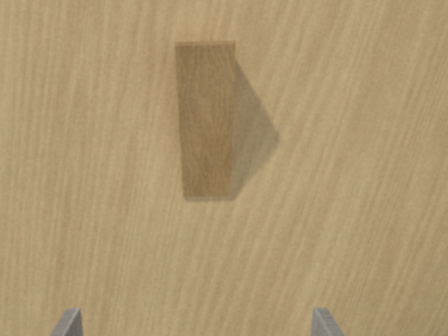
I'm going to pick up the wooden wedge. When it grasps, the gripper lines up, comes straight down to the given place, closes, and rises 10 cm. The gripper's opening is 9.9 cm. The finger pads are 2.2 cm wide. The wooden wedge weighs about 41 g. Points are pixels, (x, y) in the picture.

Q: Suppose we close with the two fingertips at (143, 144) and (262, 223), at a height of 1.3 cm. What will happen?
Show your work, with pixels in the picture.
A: Way in: clear.
The fingers overlap it by 0.3 cm from their tips.
They only catch its edge, so the first finger pushes it aside.
Answer: A finger catches its edge, and pushes it aside.
